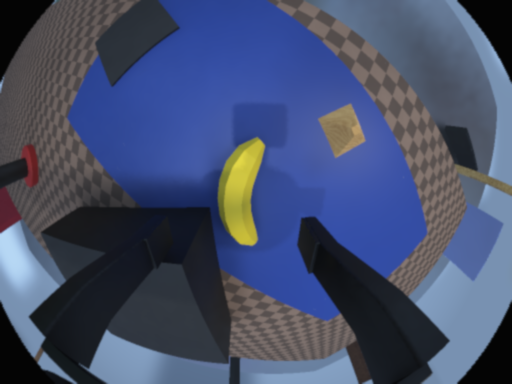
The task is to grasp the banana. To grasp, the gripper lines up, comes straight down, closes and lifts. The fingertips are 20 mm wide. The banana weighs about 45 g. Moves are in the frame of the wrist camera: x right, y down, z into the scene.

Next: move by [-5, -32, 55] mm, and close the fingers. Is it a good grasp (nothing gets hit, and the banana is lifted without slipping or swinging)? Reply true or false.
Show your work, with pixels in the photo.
Open fingertips: [192, 182] and [279, 182]
Their height above the table: 9 mm
Way in: clear.
The fingers overlap it by 17 mm from their tips.
Width at the pads: 33 mm
Once gripped, the pads press on it head-on.
Weight: about 45 g
Center of mass: [239, 198], 15 mm horizontally from the middle of where it's gripped
The pads can hold that.
Answer: true

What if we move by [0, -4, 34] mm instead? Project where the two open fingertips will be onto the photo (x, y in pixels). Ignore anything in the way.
[189, 216] and [288, 217]

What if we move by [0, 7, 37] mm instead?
[191, 228] and [287, 229]
